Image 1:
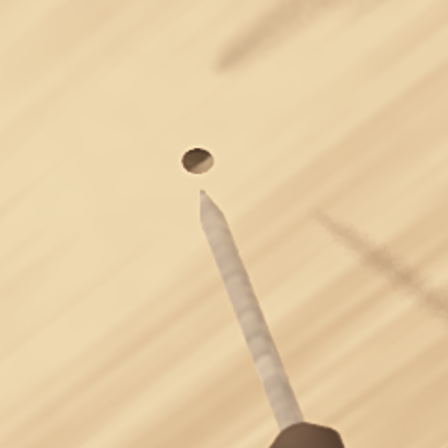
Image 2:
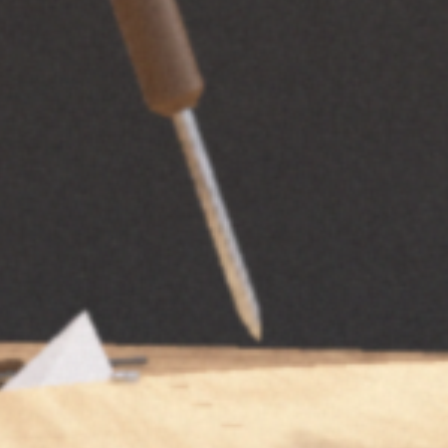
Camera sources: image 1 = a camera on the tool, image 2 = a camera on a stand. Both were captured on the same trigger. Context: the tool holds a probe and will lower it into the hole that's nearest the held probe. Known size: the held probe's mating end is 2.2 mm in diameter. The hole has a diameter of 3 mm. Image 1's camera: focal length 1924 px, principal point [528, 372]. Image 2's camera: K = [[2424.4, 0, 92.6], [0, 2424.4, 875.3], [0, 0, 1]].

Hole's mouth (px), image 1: [197, 161]
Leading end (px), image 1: [201, 190]
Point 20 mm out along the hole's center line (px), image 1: [209, 297]
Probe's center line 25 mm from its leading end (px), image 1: [287, 413]
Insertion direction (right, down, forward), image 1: [-0.17, -0.67, 0.72]
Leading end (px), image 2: [258, 339]
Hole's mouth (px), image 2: [231, 425]
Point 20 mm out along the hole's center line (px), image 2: [228, 251]
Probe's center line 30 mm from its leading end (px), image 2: [172, 86]
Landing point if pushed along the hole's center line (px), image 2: [260, 425]
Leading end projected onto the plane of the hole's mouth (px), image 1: [195, 125]
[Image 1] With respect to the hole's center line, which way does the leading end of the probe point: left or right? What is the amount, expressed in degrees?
Left, 13°
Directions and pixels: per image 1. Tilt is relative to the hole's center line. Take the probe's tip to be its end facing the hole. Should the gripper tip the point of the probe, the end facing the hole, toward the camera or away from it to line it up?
Away from it
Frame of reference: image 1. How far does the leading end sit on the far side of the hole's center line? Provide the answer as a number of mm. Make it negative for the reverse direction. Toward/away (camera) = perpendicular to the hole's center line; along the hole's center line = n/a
-4.1
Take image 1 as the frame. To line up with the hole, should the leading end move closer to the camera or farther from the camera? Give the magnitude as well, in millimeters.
Farther, 4.1 mm
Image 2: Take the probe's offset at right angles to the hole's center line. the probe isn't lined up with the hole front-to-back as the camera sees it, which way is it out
forward, toward the camera
